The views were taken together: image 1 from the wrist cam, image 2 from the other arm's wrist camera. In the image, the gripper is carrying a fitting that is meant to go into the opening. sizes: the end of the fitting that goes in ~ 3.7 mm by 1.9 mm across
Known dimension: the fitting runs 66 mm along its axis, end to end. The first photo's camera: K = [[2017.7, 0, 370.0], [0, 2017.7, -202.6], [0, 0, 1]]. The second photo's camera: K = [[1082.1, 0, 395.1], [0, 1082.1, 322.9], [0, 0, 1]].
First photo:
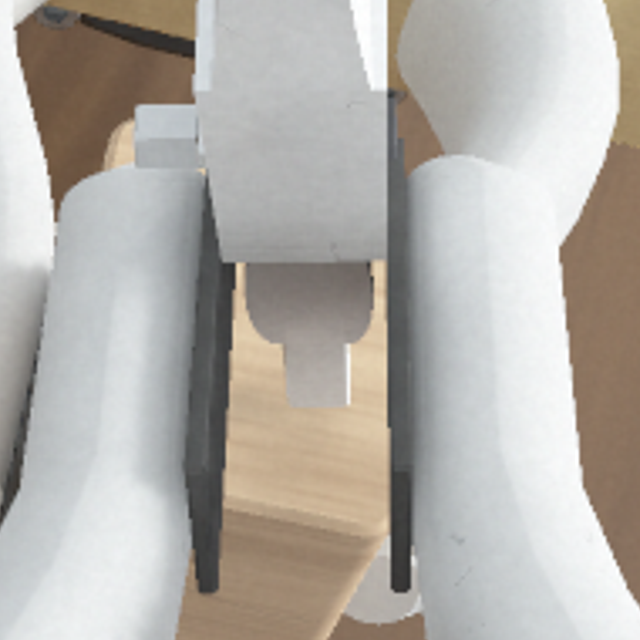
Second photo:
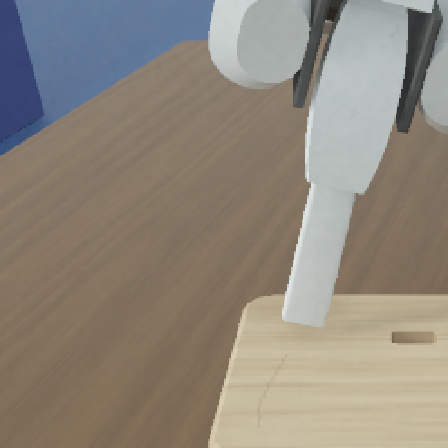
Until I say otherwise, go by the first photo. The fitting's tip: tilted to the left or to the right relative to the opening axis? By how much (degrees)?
Right, 10.7°
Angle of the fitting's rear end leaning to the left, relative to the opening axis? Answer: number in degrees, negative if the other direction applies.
10.7
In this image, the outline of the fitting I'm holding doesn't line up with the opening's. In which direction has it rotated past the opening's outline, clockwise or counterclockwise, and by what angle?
Counterclockwise, 7.1°.
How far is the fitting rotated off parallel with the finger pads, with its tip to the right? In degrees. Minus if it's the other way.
0.0
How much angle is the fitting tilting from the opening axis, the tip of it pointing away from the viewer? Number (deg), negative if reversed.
15.8
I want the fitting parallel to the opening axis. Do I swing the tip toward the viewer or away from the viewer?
Toward
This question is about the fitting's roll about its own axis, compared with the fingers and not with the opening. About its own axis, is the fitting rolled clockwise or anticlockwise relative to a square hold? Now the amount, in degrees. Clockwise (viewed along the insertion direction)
0.0°
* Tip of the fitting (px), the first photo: (319, 391)
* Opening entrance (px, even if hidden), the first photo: (161, 355)
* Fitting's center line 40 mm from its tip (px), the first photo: (296, 86)
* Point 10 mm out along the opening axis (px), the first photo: (194, 264)
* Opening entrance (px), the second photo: (414, 337)
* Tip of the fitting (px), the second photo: (303, 321)
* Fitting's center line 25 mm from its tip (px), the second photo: (370, 30)
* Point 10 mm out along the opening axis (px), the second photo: (415, 230)
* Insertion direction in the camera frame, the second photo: [0.00, 0.88, 0.48]
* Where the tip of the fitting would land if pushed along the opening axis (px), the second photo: (303, 332)
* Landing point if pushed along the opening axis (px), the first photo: (314, 401)
